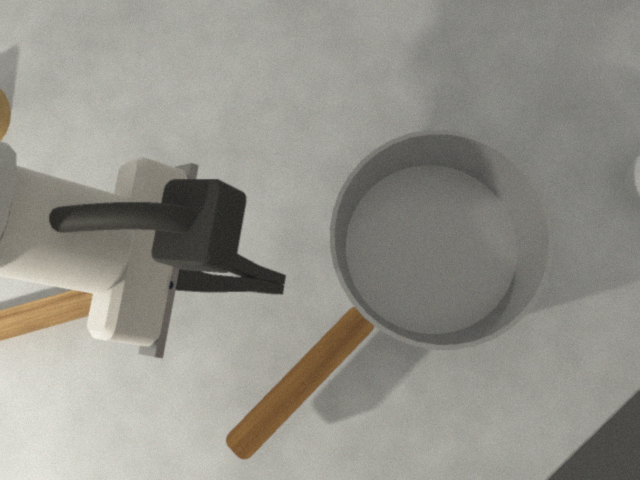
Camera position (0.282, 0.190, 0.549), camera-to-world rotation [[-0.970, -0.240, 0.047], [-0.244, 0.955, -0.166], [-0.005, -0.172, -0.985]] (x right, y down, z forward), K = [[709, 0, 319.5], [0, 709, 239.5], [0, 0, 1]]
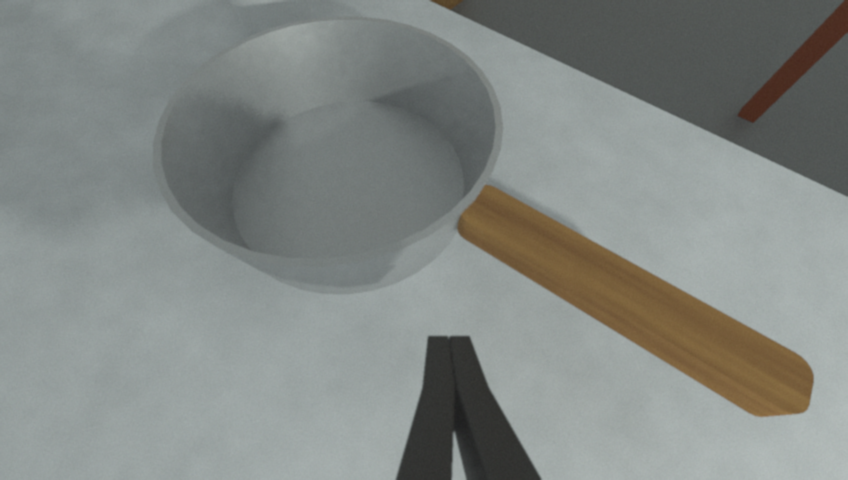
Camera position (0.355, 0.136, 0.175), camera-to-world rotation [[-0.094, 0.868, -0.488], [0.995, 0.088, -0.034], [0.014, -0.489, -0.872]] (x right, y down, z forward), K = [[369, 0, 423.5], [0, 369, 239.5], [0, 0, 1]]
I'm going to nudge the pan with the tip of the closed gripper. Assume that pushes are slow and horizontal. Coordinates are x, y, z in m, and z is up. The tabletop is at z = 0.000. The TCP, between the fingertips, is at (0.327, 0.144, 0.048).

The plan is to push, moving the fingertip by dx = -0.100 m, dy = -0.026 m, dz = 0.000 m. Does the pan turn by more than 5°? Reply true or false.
true

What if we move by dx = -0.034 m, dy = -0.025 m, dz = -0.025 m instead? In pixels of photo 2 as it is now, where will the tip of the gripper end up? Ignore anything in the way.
(393, 285)

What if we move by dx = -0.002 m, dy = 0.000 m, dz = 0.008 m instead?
(450, 344)

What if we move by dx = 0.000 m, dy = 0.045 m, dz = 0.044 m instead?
(656, 335)

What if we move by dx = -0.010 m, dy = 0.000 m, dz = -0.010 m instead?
(448, 334)

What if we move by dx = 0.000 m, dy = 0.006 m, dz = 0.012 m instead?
(470, 350)

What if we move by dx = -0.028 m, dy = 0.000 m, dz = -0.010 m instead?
(451, 290)

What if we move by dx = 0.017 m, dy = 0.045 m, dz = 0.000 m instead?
(588, 427)

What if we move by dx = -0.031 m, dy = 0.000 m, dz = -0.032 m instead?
(447, 302)
